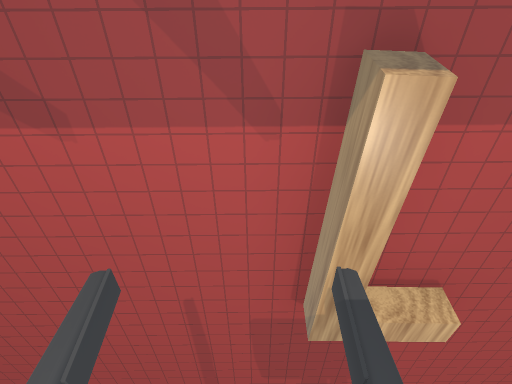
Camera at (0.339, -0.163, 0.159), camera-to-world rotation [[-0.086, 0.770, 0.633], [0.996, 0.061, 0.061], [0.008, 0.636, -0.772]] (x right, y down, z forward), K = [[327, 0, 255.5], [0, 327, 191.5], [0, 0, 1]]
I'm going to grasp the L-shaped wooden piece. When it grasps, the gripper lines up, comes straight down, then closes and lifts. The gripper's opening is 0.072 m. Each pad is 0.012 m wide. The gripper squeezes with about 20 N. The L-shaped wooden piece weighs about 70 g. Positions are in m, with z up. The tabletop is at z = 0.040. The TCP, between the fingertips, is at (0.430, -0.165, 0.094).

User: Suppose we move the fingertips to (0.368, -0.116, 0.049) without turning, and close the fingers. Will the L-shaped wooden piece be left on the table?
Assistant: No

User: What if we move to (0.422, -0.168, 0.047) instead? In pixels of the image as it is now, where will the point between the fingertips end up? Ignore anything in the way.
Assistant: (225, 173)

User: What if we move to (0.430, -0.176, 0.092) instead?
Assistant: (192, 273)

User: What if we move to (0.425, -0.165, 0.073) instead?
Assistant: (229, 222)

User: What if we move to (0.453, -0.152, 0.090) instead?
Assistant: (257, 308)

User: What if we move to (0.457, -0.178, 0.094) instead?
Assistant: (189, 318)
